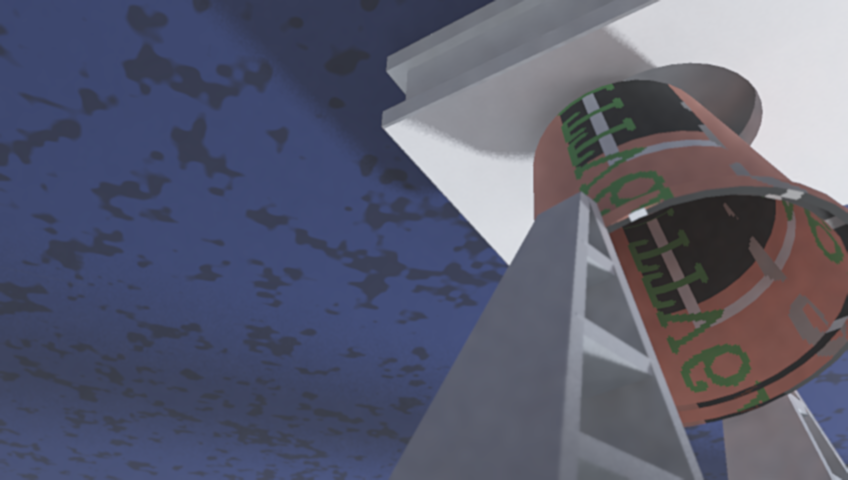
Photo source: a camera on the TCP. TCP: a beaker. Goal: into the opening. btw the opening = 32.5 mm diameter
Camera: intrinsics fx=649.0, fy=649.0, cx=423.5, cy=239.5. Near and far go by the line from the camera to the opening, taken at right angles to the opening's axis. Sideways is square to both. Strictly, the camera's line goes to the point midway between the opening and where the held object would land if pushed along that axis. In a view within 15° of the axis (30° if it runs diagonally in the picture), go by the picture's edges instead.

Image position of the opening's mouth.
x=663, y=137

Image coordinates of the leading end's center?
x=620, y=161

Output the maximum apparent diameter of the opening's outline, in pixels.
197 px

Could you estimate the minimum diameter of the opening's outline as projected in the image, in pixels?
125 px

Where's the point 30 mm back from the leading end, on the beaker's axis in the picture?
x=674, y=278

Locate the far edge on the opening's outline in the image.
x=675, y=192

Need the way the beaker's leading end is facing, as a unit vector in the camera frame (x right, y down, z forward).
[-0.01, -0.63, 0.78]

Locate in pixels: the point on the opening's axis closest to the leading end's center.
x=670, y=161

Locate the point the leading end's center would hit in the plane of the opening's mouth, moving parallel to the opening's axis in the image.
x=615, y=137

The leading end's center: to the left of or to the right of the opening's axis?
left

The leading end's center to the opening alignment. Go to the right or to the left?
right

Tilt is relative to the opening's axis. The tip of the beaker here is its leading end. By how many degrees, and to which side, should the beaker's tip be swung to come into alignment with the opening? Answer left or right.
7 degrees, right

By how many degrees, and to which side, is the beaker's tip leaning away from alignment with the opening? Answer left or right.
7 degrees, left

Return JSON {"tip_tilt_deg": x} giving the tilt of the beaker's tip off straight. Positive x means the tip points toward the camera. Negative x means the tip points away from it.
{"tip_tilt_deg": -13}
